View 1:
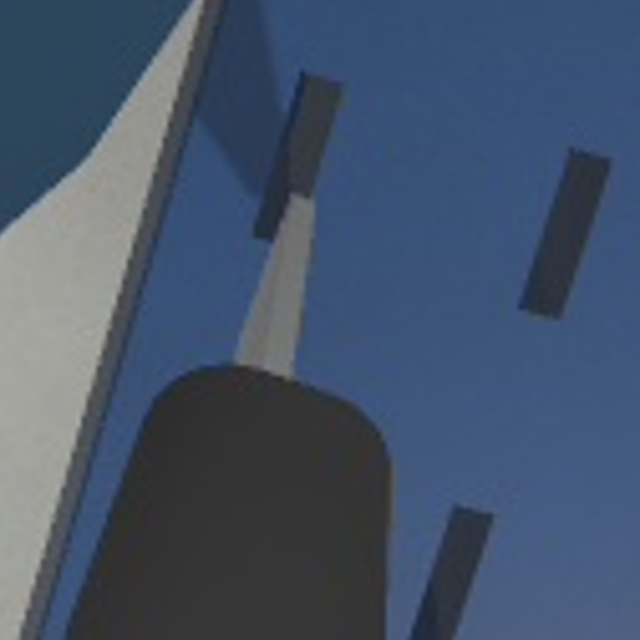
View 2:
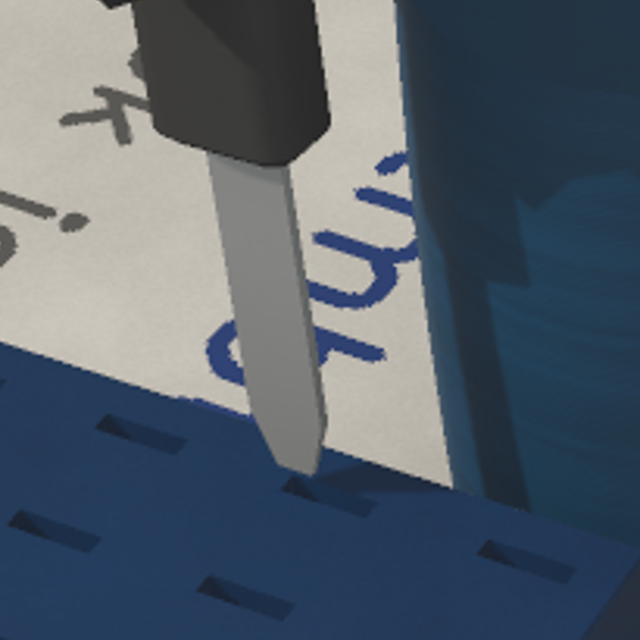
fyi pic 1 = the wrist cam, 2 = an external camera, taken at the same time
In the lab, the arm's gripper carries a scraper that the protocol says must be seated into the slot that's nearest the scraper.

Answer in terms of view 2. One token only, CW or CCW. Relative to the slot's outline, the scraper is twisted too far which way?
CW
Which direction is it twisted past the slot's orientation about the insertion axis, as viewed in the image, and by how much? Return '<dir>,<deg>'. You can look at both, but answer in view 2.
clockwise,3
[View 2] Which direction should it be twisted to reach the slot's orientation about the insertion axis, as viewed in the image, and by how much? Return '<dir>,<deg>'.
counterclockwise,3
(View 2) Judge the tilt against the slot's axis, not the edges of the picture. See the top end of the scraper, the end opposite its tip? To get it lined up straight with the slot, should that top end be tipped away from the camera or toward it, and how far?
Toward the camera, 5 degrees.
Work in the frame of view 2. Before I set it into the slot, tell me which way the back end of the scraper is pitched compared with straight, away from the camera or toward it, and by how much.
Away from the camera by 5°
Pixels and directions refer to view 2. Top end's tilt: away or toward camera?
away
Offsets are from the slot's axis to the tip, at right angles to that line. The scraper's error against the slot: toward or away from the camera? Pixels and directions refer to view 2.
Away
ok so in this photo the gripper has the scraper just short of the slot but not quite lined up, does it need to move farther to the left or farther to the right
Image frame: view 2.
farther to the right
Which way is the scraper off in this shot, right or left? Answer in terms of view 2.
It's off to the left.
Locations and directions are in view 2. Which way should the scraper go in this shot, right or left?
It should go right.
